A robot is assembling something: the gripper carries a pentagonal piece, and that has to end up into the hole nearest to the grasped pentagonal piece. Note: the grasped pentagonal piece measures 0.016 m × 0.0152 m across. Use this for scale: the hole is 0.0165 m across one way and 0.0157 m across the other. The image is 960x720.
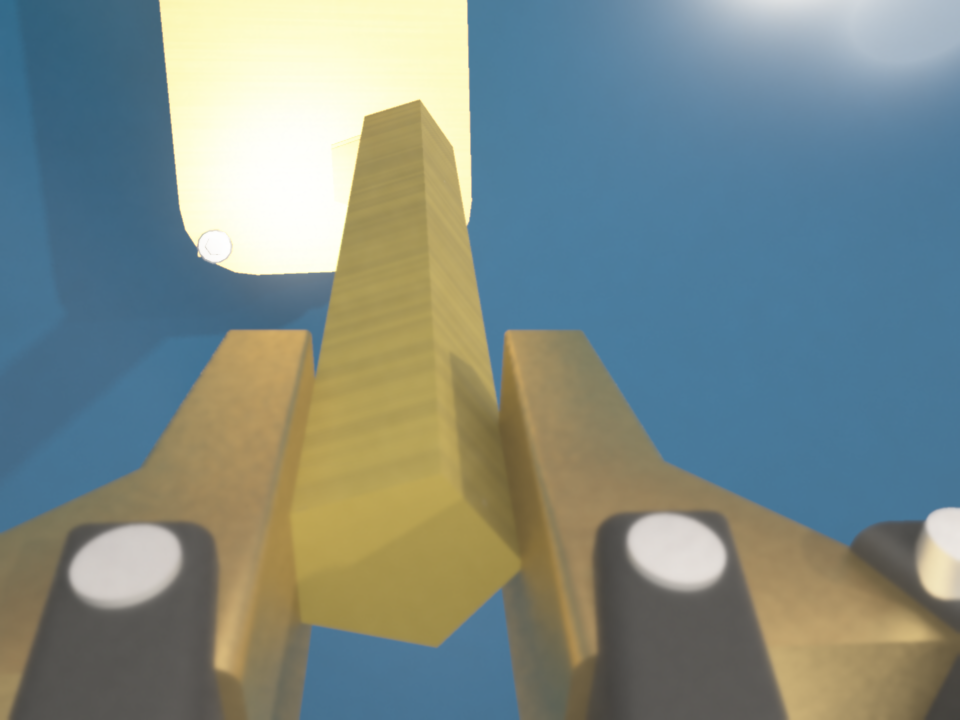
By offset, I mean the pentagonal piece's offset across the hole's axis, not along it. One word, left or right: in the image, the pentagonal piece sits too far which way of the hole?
right

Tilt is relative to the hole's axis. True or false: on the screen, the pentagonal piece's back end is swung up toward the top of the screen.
False

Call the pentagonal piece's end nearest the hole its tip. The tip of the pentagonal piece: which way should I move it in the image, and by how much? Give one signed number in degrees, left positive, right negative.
7°

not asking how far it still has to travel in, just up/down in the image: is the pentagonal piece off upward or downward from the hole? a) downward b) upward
b

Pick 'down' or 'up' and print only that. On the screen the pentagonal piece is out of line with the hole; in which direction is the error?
up
